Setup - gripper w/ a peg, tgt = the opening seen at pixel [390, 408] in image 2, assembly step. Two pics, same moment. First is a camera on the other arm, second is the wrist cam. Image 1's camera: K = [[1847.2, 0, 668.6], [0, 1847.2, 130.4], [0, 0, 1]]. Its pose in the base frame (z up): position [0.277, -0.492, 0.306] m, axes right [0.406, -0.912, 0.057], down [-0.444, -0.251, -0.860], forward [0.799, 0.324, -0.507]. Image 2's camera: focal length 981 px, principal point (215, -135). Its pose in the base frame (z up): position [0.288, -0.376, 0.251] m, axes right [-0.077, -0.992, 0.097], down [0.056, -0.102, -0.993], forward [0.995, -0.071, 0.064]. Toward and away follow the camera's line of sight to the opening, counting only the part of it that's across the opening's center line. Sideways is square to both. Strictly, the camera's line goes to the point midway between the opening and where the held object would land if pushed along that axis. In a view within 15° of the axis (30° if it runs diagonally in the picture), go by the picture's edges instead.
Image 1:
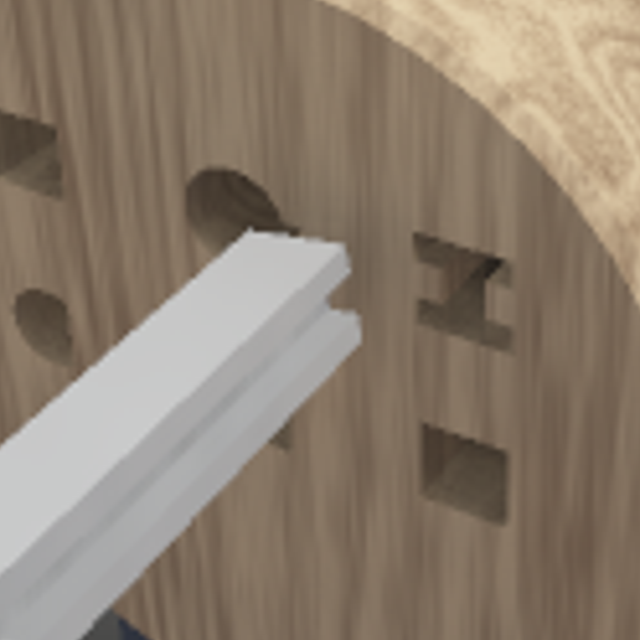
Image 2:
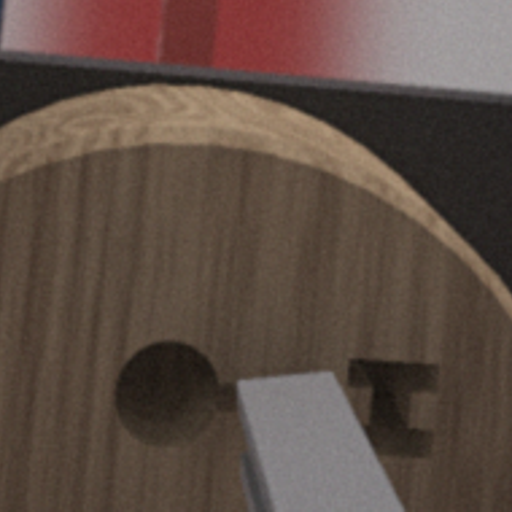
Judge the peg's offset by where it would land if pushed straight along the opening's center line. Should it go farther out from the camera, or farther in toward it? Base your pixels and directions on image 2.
Farther out from the camera, 7.4 mm.

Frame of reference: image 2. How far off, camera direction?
7.4 mm too close to the camera.

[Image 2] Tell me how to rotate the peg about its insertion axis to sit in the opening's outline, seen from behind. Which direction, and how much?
Clockwise, 8.2 degrees

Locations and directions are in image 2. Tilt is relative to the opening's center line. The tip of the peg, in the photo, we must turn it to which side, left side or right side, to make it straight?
right

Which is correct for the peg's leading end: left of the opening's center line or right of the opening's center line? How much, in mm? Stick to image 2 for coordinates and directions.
12.6 mm left

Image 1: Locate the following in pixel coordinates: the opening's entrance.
(463, 293)

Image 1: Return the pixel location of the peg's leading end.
(305, 285)

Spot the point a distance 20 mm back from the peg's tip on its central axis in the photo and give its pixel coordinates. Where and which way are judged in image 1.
(193, 393)

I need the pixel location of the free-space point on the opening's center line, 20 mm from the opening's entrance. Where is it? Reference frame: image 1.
(360, 401)

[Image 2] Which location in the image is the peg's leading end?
(287, 425)

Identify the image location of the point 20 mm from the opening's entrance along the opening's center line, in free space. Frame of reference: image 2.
(437, 500)

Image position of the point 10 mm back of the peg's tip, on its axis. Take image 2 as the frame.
(304, 471)

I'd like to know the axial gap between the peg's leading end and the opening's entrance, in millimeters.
7.3

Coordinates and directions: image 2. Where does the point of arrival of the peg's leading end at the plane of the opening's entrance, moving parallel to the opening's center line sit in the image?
(278, 396)

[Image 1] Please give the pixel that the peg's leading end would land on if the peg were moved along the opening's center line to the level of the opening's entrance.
(344, 250)

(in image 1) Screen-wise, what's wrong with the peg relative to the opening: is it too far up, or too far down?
It's too far up on the screen.

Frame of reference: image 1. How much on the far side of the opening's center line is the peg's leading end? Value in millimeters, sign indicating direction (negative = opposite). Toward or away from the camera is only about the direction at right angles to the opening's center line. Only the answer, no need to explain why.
8.2

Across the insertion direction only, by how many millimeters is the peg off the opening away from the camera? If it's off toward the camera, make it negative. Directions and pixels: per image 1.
+8.2 mm
